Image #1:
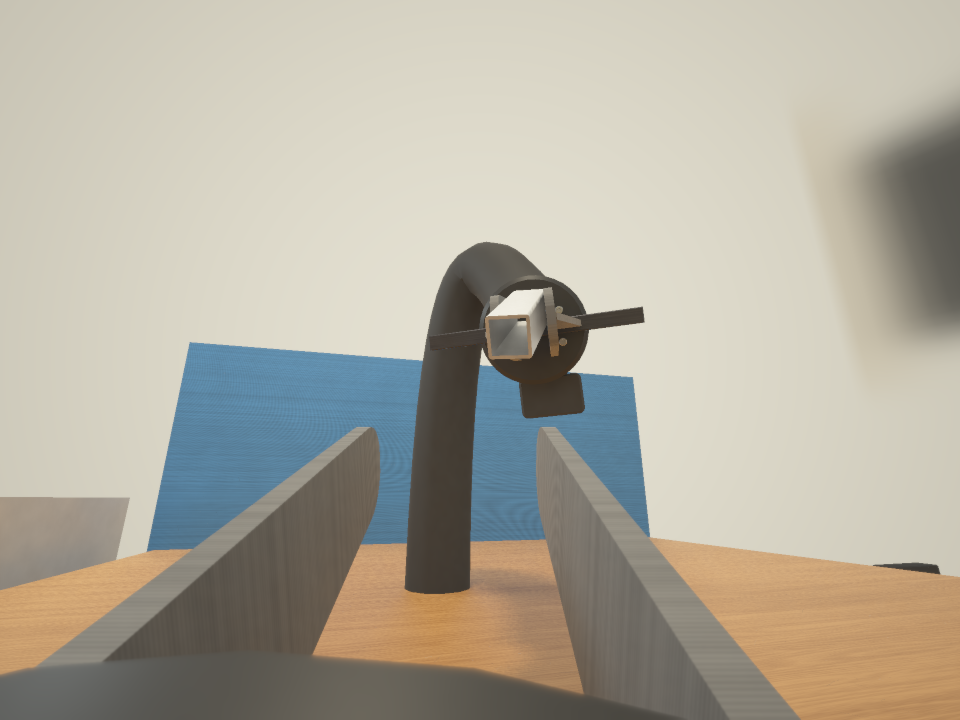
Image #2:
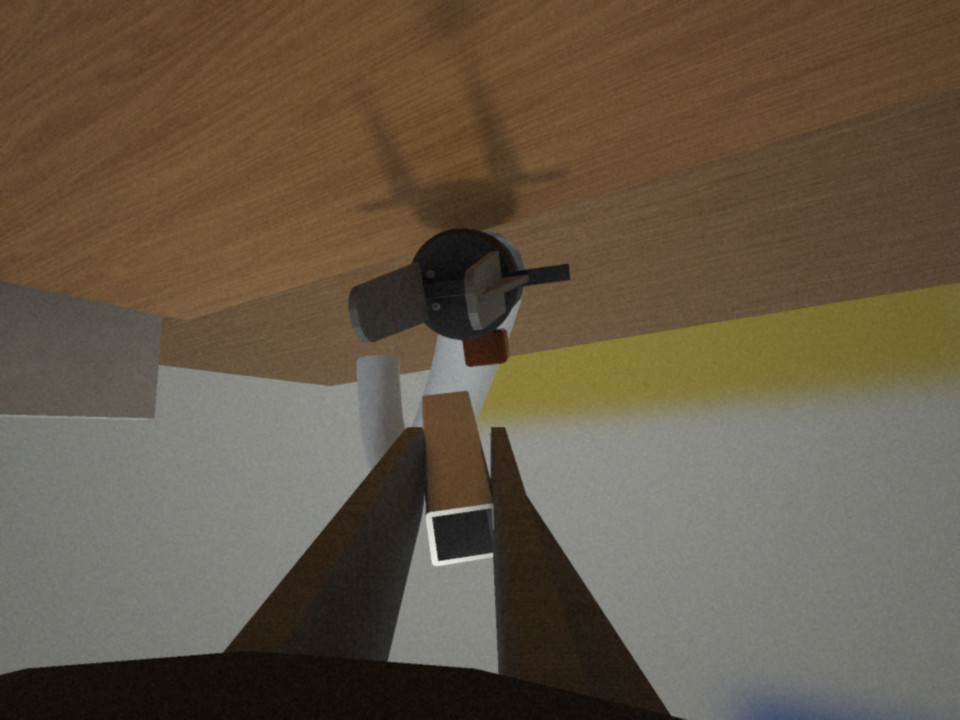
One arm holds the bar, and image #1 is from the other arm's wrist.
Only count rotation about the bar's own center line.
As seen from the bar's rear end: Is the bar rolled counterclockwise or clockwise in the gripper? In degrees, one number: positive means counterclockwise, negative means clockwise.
+4
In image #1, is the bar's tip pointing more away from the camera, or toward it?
Toward
